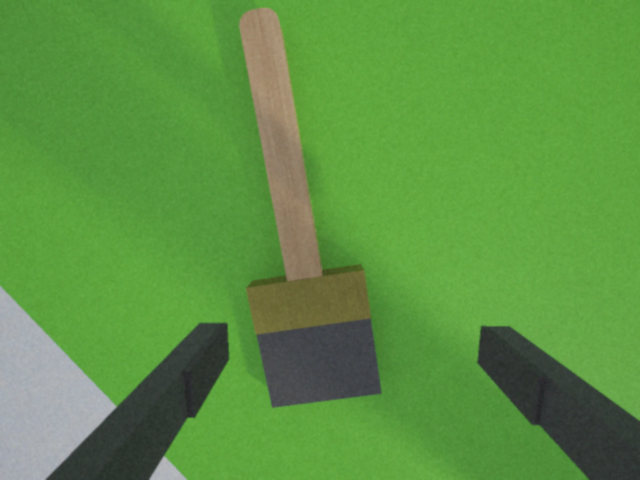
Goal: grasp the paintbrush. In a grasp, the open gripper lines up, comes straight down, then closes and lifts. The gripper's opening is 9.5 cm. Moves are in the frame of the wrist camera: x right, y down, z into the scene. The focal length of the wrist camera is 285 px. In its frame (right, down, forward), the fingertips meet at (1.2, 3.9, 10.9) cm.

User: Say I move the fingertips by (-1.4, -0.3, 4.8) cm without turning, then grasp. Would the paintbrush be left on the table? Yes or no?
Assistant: No

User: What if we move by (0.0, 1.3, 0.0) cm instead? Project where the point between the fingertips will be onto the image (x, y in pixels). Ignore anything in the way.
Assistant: (352, 376)

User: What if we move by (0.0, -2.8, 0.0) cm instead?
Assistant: (352, 269)
